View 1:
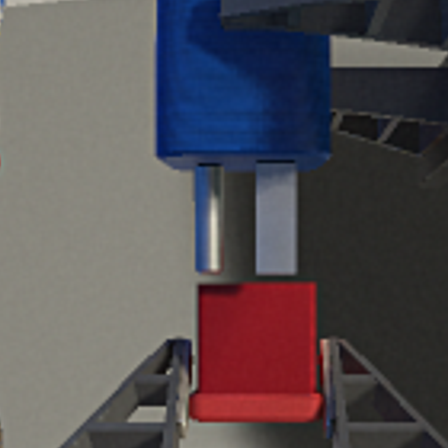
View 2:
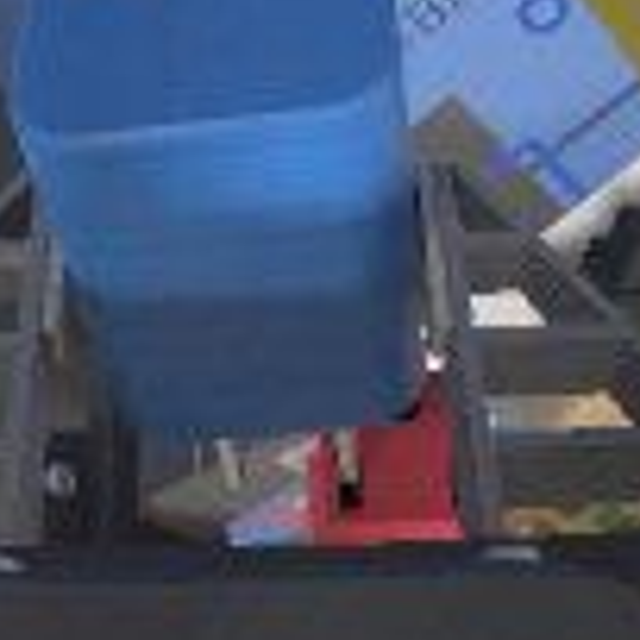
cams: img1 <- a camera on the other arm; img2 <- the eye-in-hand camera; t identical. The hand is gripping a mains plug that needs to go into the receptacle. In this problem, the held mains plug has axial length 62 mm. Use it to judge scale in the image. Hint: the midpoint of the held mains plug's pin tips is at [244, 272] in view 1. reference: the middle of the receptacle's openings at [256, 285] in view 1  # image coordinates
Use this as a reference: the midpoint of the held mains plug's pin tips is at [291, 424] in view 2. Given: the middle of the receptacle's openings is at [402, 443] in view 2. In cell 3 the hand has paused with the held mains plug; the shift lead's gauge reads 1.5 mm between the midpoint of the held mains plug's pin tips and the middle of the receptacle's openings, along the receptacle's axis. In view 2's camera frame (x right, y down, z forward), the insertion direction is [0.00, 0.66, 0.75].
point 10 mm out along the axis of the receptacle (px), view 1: [256, 232]
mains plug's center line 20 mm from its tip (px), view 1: [244, 153]
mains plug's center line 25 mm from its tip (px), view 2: [262, 290]
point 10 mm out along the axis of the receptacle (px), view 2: [410, 394]
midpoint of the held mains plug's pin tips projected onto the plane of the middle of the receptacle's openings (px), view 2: [291, 431]
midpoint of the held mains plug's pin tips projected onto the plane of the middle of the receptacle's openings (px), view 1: [244, 281]

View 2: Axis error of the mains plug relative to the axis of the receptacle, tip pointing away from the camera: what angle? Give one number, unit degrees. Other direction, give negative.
1

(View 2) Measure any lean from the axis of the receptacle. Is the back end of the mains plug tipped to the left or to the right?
left

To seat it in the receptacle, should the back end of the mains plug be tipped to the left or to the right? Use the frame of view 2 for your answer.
right
